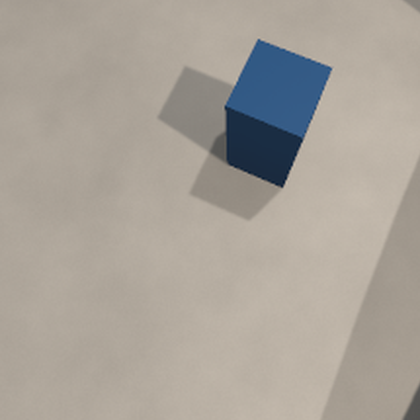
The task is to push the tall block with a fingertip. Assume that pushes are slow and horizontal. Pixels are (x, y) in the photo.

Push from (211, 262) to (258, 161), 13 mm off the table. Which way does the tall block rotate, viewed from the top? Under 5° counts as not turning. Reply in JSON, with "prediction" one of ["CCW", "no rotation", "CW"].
{"prediction": "no rotation"}
